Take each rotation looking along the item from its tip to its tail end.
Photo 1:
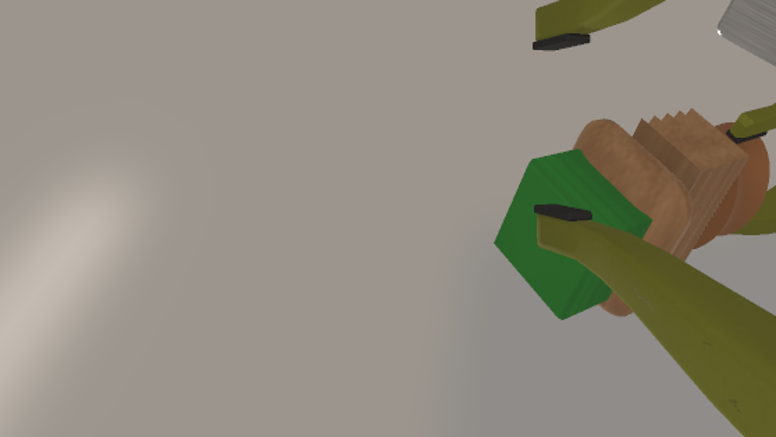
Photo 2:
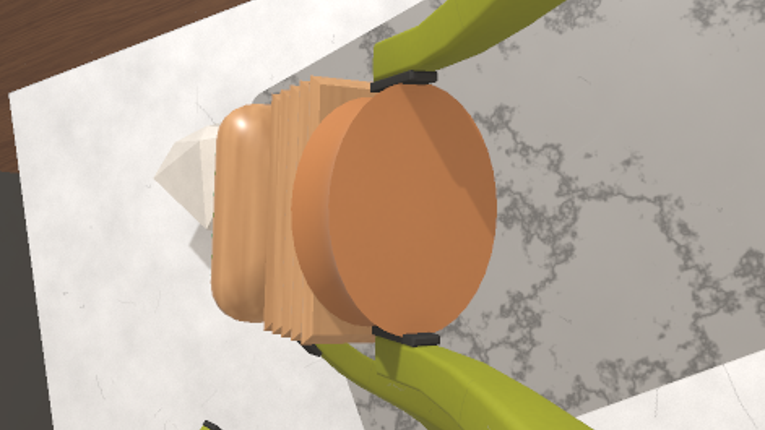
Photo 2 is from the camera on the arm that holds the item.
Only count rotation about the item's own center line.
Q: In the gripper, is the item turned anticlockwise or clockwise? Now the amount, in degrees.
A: anticlockwise, 3°
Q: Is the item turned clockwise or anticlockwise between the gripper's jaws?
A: anticlockwise
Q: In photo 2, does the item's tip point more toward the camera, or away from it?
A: away
